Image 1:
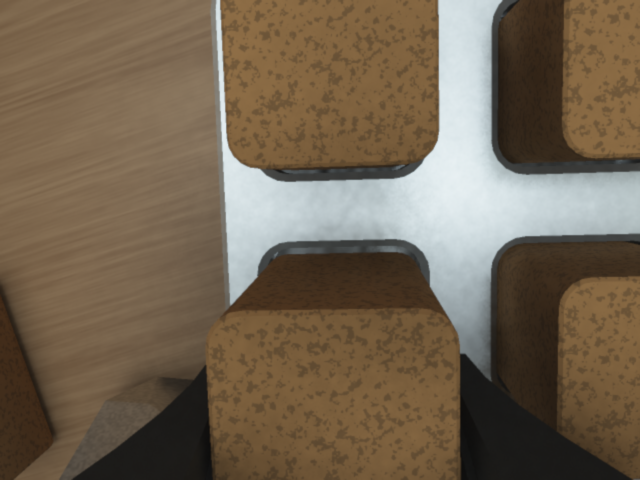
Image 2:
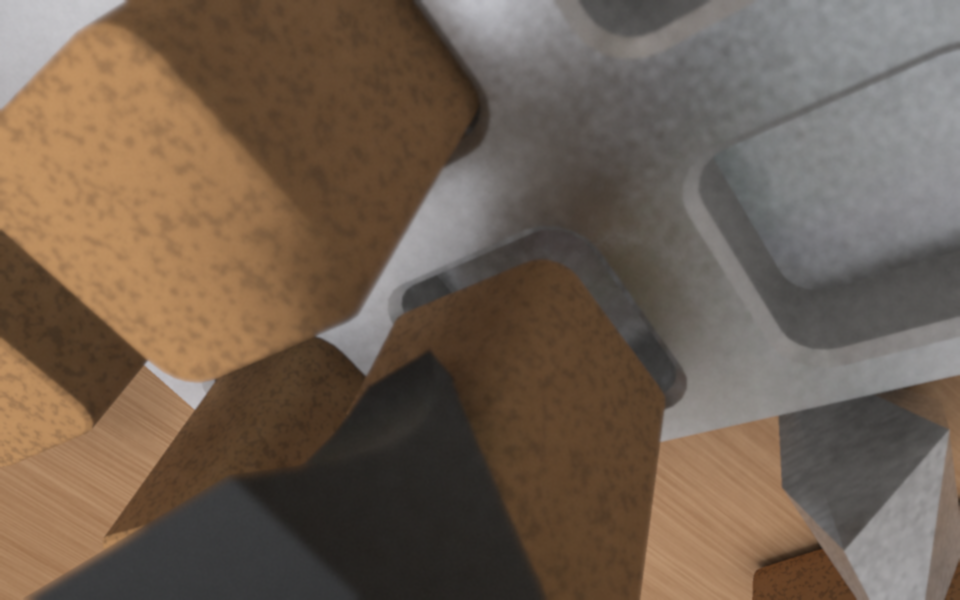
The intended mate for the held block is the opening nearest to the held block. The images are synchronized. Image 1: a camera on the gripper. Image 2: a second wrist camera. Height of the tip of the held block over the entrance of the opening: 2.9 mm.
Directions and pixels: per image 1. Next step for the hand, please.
It's lined up and straight, so guide it straight in.
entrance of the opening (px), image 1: (344, 325)
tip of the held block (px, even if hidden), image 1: (343, 327)
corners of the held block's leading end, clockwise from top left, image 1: (267, 256), (416, 253), (417, 397), (273, 397)
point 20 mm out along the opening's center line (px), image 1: (340, 357)
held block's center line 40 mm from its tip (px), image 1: (334, 416)
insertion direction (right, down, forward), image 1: [0.07, -0.12, 0.99]
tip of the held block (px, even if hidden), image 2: (526, 363)
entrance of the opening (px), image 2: (533, 348)
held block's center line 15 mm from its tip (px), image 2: (499, 450)
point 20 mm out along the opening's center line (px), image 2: (495, 463)
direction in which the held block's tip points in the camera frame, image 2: [0.26, -0.64, 0.72]
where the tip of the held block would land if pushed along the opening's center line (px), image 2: (531, 349)
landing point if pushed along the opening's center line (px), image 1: (343, 323)
